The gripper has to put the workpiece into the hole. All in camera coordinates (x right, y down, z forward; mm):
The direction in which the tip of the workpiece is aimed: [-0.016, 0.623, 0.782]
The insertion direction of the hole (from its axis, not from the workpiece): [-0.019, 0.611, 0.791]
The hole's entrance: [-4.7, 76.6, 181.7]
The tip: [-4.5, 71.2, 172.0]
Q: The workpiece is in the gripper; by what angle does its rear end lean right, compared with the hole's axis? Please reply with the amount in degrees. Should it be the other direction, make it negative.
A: 0
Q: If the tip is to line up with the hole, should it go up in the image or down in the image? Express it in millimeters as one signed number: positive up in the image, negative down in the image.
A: 1.7
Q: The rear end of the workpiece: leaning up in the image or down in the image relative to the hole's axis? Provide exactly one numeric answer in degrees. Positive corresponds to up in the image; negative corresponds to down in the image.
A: 1
